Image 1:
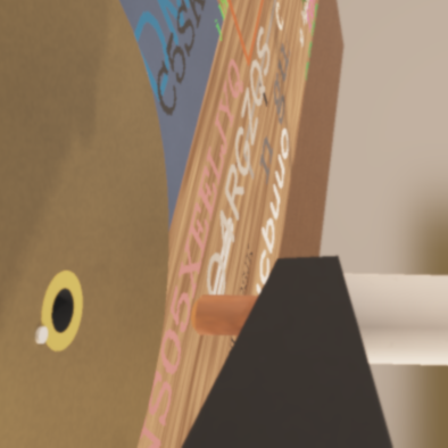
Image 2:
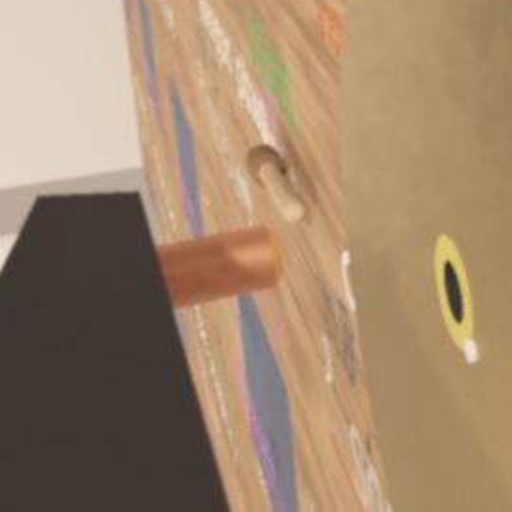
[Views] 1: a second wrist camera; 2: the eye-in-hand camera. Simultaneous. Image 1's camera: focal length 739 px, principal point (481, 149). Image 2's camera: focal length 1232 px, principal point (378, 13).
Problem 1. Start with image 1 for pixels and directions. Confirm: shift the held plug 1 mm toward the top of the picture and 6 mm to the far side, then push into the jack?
Not yet. That move goes the wrong way. Move the held plug 1 mm toward the top of the picture and 6 mm to the near side. Then push it straight in.
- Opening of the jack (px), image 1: (62, 310)
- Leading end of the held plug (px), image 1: (196, 314)
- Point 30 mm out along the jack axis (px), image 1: (296, 308)
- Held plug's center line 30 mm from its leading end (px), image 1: (413, 319)
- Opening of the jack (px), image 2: (453, 292)
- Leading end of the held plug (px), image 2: (277, 253)
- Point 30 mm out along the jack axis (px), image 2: (112, 357)
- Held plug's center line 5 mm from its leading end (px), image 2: (220, 265)
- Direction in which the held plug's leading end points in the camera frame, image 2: [0.95, -0.15, 0.27]
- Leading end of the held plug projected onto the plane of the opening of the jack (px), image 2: (443, 224)
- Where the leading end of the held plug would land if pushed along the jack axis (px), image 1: (84, 315)
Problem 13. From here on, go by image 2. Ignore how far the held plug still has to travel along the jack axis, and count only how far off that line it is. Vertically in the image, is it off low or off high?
High
